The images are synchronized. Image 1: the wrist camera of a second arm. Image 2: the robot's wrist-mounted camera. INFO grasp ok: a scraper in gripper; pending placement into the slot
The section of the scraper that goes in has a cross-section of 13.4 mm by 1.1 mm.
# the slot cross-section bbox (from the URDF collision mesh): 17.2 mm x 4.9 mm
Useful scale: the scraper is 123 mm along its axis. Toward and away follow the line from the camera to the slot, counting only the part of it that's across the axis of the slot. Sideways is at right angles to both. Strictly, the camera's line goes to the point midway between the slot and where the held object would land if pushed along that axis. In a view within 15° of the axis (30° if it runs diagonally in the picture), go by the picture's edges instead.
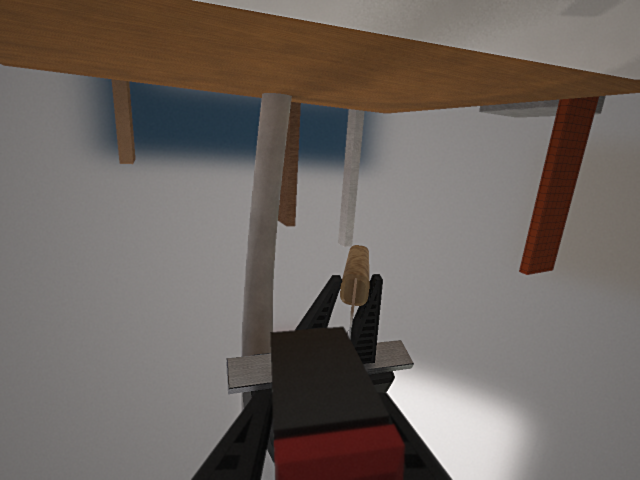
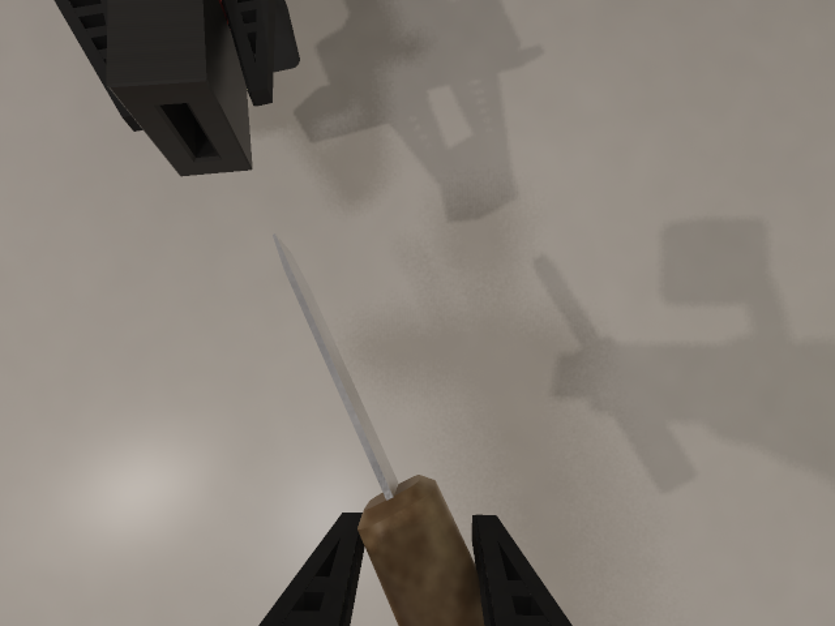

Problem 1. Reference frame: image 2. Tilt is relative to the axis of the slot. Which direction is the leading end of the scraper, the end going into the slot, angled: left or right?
left
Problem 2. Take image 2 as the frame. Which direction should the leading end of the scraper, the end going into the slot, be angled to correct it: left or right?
right
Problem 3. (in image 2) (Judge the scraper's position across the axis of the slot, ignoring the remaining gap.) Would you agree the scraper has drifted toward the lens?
Yes
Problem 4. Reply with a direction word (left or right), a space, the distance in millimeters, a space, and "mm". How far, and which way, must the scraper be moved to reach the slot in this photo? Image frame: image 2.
left 15.4 mm
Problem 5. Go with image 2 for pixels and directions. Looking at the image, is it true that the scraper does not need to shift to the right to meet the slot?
Yes
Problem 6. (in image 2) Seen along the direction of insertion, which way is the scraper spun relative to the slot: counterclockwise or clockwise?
It's spun counterclockwise.
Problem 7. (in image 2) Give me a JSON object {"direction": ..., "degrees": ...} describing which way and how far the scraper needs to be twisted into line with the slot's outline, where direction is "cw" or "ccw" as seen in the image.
{"direction": "cw", "degrees": 5.9}
